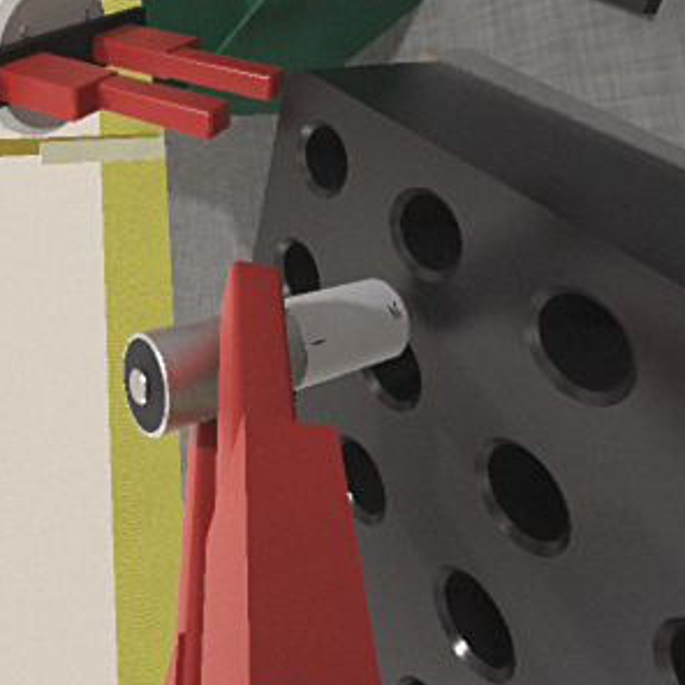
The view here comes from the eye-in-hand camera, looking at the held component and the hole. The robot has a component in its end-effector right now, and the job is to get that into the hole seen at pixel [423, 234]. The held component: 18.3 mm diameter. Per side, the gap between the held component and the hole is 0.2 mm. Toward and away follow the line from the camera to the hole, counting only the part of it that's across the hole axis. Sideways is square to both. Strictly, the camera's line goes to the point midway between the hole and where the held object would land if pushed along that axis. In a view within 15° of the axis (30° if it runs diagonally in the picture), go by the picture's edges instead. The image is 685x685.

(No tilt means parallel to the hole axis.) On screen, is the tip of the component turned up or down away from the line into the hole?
down
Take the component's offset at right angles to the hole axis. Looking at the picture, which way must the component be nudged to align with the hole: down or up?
Up
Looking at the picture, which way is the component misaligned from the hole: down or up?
Down
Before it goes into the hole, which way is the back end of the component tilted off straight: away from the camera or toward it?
The back end is tilted 4° toward the camera.
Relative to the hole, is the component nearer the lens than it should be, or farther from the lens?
Farther
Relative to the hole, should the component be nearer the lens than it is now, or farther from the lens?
Nearer
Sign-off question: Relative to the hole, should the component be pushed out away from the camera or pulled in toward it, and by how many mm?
In toward the camera, 14.9 mm
